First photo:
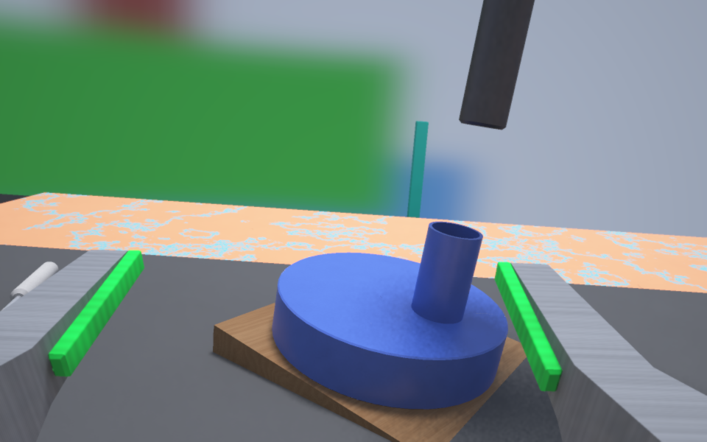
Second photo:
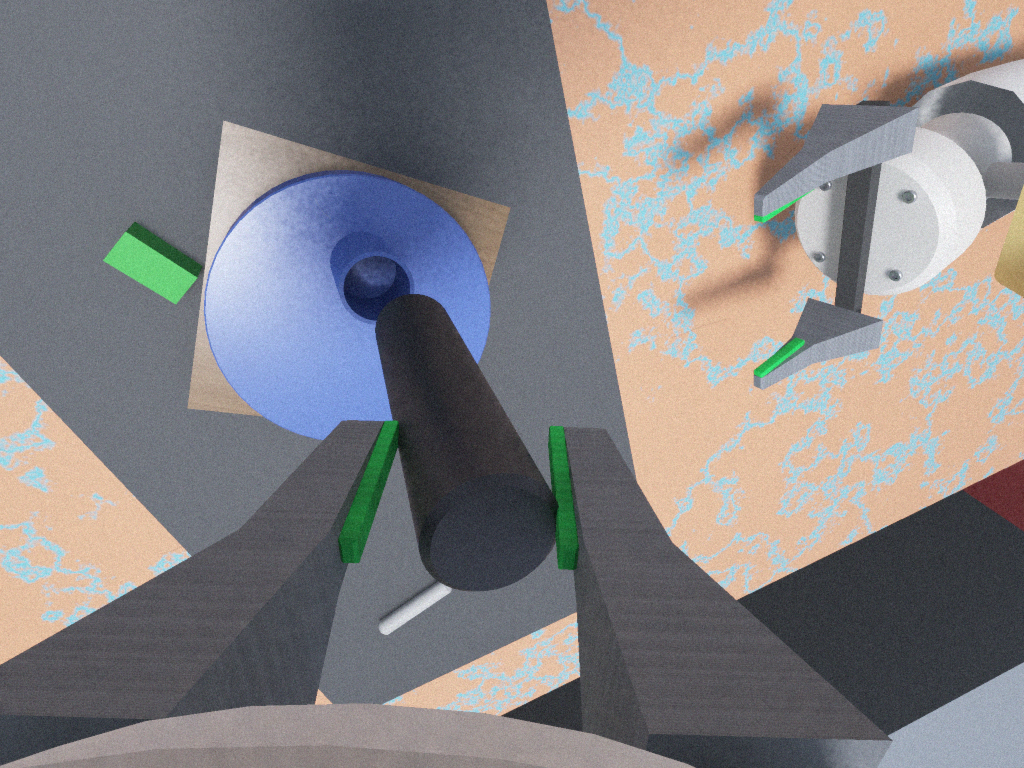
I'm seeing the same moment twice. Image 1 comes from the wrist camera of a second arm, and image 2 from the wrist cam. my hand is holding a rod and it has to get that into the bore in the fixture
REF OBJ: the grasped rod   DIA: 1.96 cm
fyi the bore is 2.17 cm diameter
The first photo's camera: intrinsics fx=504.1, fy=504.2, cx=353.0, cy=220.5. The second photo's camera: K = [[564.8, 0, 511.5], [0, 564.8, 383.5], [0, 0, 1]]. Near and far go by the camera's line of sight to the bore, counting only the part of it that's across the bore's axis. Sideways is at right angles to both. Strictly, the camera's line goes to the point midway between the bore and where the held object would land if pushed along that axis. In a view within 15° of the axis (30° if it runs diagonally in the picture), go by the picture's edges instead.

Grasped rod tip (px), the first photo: [481, 126]
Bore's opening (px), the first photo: [455, 230]
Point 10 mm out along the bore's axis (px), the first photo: [460, 208]
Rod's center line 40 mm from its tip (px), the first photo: [503, 26]
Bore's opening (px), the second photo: [377, 289]
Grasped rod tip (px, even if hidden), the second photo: [413, 328]
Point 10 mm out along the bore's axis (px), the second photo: [381, 296]
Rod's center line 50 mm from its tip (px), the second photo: [447, 419]
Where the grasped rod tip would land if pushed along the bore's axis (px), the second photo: [385, 285]
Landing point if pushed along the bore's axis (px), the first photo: [456, 232]
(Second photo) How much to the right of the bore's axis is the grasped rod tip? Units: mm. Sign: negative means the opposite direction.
+2.9
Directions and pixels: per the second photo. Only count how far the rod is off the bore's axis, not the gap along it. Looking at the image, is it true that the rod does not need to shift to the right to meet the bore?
Yes
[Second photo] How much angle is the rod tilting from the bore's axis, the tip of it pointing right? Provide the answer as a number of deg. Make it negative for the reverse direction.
+4
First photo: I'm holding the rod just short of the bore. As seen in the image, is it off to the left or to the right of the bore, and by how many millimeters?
To the right, 0.7 mm
